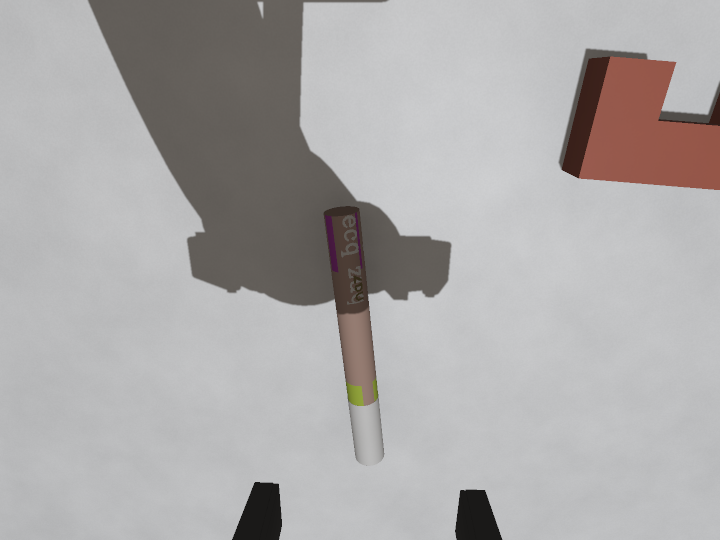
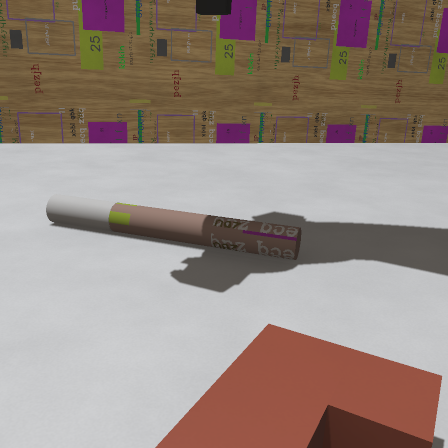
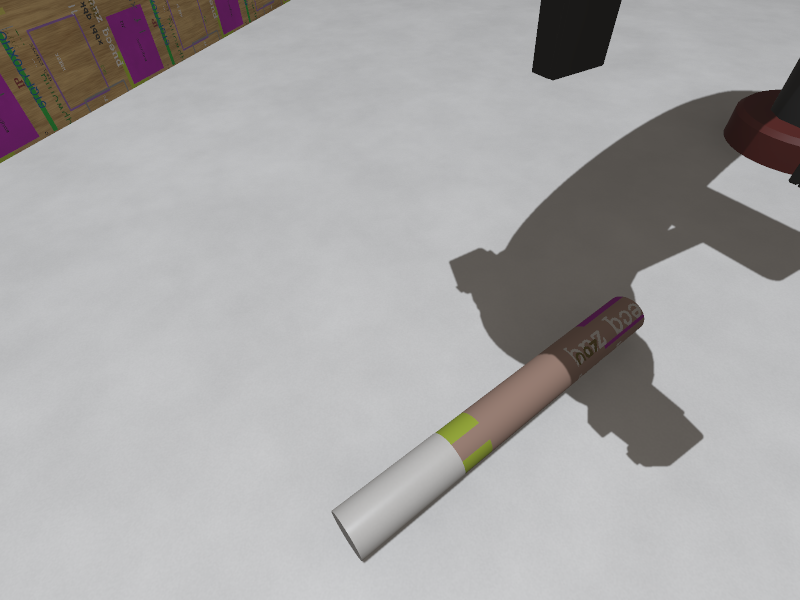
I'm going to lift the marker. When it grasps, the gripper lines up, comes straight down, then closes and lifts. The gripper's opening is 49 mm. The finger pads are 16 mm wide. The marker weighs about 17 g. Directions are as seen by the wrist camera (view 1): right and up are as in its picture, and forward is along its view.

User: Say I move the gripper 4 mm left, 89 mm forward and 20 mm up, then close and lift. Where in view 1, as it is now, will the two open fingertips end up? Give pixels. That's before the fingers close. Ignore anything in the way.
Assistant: [304, 365] and [408, 368]

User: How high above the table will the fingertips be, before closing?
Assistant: 23 mm

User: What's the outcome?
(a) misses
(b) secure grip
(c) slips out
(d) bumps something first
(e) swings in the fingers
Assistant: a
